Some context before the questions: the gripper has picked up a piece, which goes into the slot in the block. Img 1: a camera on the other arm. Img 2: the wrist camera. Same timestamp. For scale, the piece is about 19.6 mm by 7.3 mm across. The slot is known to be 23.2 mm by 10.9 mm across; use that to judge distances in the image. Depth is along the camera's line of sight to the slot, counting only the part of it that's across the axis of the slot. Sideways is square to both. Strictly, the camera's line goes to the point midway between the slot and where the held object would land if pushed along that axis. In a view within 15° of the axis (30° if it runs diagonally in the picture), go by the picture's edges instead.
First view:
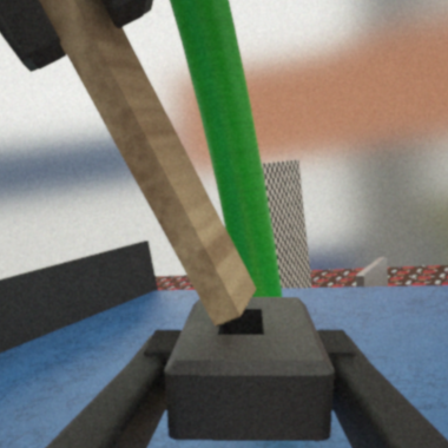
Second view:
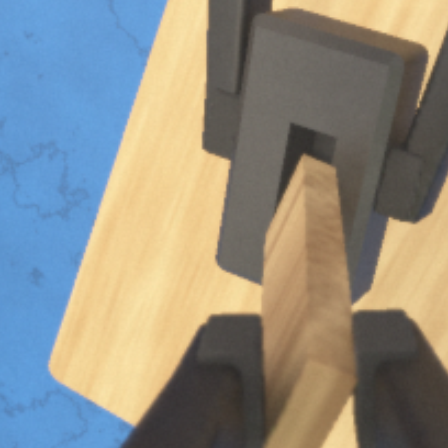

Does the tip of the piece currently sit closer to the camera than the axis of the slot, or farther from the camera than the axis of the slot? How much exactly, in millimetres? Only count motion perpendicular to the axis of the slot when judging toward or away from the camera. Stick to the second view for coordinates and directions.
Farther, 1 mm
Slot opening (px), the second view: [303, 182]

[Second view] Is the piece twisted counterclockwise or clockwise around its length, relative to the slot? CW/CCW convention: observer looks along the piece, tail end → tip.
Clockwise

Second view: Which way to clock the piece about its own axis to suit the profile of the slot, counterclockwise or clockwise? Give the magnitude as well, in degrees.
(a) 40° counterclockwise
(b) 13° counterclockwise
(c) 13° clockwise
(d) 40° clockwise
b

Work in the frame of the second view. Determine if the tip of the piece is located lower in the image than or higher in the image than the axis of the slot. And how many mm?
Lower, 3 mm
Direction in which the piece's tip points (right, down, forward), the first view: [0.46, 0.85, 0.26]
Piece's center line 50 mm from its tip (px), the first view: [139, 122]
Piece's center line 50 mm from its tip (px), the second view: [301, 313]
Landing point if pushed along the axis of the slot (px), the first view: [237, 317]
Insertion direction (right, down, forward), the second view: [0.44, -0.37, 0.82]
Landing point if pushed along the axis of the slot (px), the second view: [305, 198]

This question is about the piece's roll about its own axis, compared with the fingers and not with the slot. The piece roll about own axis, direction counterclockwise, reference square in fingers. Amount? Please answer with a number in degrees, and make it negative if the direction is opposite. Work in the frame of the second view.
-26
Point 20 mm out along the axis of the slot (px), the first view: [241, 241]
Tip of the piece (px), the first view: [237, 307]

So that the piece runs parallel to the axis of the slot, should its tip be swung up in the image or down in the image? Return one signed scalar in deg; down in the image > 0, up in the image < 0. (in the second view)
18

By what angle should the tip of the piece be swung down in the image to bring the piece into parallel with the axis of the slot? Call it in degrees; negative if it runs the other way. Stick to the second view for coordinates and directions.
18

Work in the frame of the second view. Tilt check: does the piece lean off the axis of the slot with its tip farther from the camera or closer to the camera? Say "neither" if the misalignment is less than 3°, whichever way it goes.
Farther
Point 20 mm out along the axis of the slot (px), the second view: [258, 207]
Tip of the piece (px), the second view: [299, 201]
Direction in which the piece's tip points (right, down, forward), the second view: [-0.01, -0.49, 0.87]
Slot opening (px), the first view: [241, 320]
